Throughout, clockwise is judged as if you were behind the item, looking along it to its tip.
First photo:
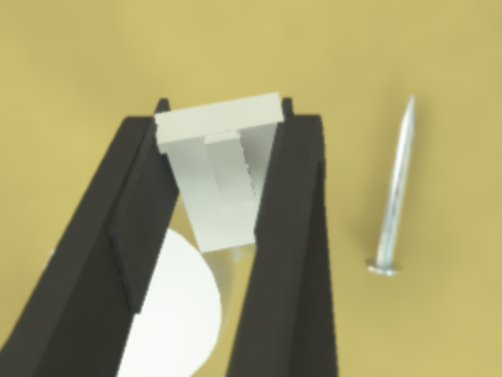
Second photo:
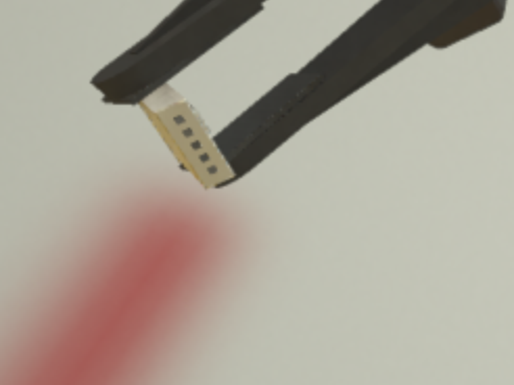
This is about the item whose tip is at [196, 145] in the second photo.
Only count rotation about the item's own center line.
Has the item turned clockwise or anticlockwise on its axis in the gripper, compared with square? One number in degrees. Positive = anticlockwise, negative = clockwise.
13

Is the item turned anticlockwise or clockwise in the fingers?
Anticlockwise
